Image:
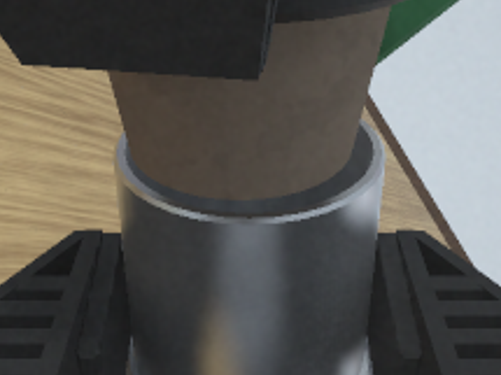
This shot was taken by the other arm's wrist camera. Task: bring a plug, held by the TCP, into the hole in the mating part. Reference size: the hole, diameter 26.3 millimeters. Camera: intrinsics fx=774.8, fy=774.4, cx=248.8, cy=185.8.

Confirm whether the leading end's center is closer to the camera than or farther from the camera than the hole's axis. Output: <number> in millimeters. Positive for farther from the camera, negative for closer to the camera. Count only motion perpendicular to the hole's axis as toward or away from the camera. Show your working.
Leading end at [241, 139], hole at [249, 143]
Gap along the axis ≈ 4.5 mm
Pushed straight in, it lands at [241, 179]
Its miss has a component of 35.9 px closer to the camera
Scale that way ≈ 4.93 px/mm
Offset = 35.9 / 4.93 = 7.3 mm
=> -7.3

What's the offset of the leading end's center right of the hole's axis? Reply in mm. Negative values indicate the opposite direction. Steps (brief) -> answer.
Leading end at [241, 139], hole at [249, 143]
Gap along the axis ≈ 4.5 mm
Pushed straight in, it lands at [241, 179]
Its miss has a component of 8.0 px left
Scale that way ≈ 9.76 px/mm
Offset = 8.0 / 9.76 = 0.8 mm
=> -0.8

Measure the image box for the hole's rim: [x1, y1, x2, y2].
[124, 91, 373, 212]

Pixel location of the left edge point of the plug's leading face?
[130, 139]

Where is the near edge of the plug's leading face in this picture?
[240, 200]

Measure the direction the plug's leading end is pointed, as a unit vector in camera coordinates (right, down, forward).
[0.00, 0.85, 0.53]

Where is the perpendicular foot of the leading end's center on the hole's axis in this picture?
[249, 105]
